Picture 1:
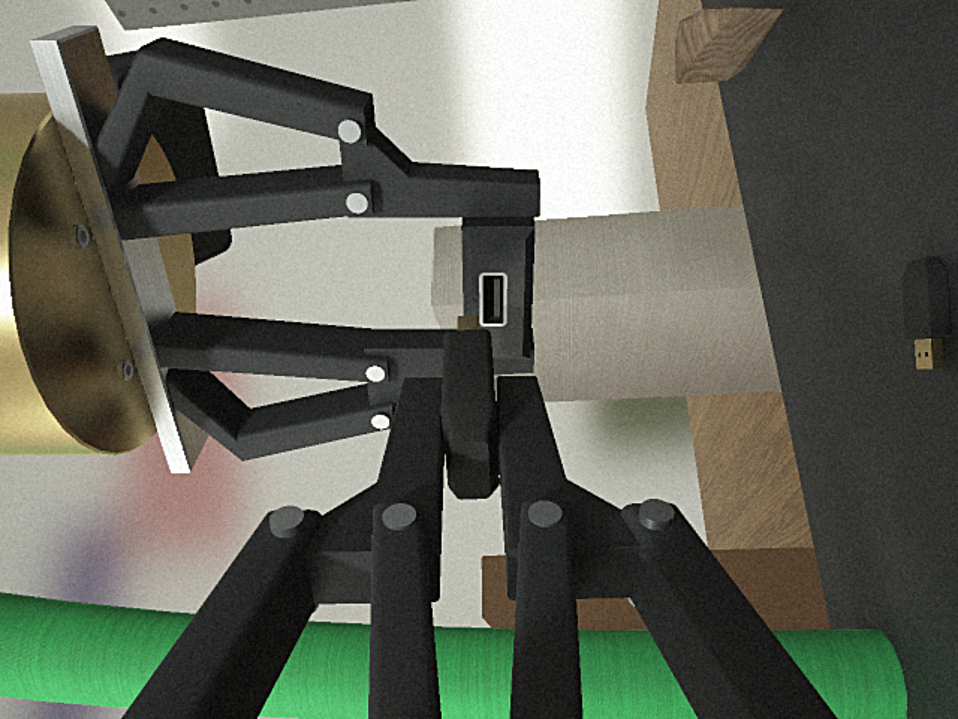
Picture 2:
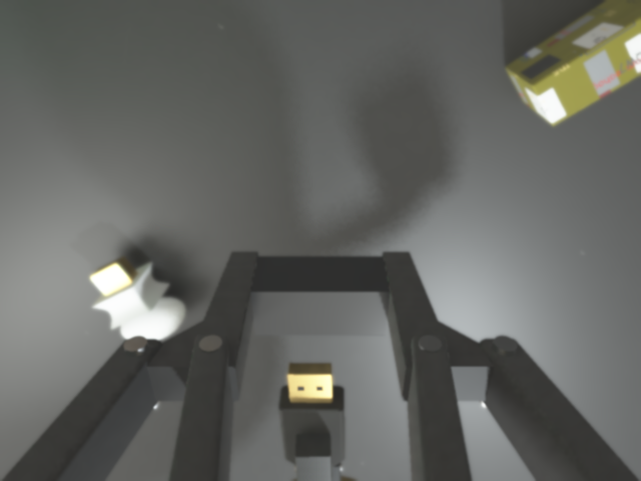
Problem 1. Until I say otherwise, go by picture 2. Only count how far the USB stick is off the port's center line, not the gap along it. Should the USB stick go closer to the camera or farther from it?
Farther
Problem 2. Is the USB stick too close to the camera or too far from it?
Too close
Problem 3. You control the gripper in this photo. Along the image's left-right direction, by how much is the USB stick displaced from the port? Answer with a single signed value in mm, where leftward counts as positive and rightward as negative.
+3.2 mm
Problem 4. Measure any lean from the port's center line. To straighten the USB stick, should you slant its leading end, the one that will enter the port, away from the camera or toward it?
away
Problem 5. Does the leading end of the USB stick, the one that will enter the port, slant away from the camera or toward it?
toward
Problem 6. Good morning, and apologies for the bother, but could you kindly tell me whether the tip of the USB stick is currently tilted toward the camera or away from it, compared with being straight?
Toward
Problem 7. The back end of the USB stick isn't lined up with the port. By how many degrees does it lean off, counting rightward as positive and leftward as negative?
+2°
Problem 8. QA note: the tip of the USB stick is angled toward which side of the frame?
Left
